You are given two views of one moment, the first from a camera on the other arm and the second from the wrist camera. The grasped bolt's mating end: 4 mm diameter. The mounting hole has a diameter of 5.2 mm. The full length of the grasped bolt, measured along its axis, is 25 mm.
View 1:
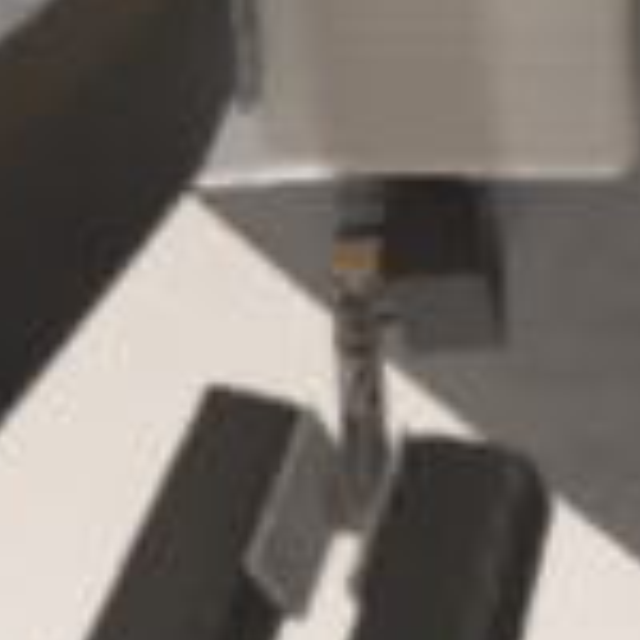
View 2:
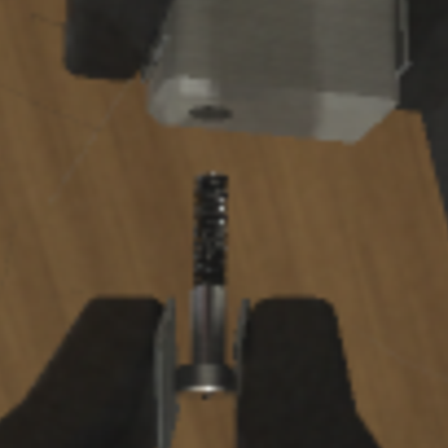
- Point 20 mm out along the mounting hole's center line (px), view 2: (207, 279)
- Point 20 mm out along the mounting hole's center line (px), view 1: (373, 349)
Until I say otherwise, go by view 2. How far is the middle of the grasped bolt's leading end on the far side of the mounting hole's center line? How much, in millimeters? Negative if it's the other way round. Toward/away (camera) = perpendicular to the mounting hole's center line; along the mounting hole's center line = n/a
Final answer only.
-4
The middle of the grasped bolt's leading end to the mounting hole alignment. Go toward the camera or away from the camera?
Away
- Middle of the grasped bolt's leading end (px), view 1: (353, 259)
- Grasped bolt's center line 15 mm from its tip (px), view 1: (363, 417)
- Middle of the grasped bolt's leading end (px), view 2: (211, 177)
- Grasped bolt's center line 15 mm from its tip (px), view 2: (209, 306)
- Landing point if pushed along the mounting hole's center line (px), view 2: (213, 102)
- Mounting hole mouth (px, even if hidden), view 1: (360, 134)
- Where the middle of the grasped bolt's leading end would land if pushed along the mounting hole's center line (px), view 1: (347, 158)
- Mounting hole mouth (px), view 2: (211, 113)
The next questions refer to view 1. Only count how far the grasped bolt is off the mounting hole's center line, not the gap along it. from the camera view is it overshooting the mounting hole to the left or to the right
to the left
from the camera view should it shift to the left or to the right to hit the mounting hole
to the right
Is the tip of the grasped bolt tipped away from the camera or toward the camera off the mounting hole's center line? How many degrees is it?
0°
